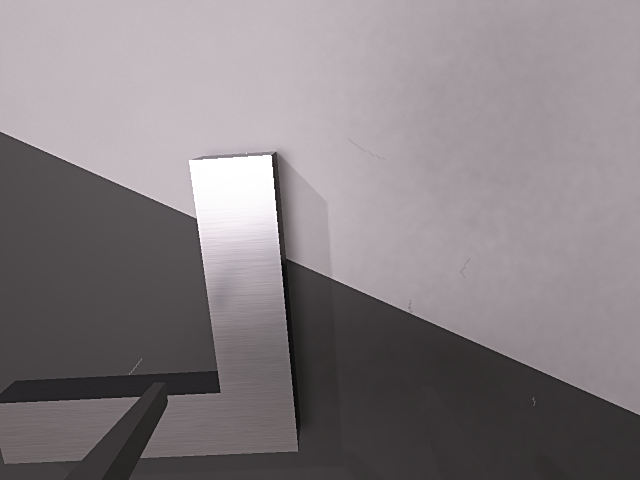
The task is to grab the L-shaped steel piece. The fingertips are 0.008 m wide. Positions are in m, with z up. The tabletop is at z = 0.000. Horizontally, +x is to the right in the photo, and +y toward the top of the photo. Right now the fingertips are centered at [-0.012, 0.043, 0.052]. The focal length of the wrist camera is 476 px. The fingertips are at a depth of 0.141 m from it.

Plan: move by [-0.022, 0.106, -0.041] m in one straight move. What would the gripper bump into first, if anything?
Nothing
